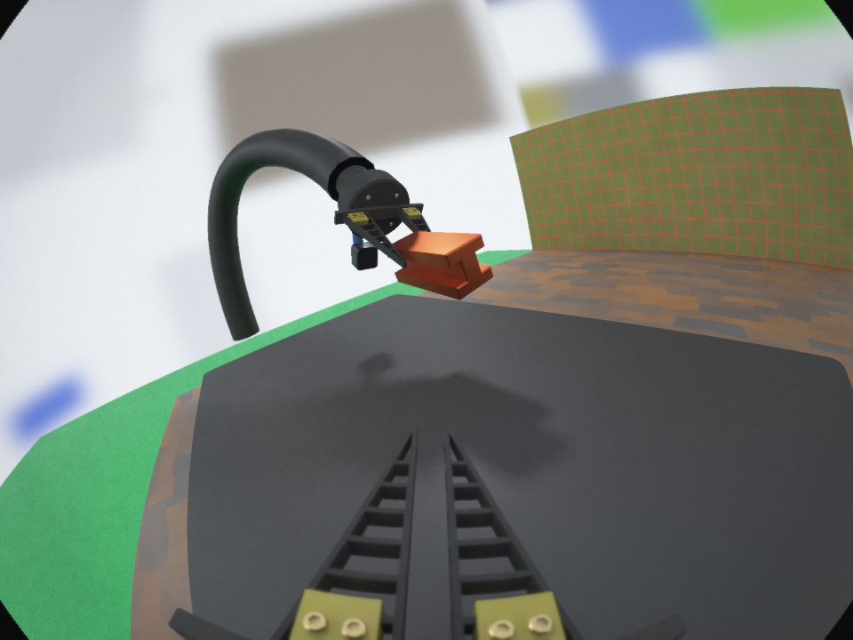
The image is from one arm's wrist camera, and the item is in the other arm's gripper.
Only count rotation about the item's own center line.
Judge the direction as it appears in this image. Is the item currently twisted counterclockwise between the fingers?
Yes
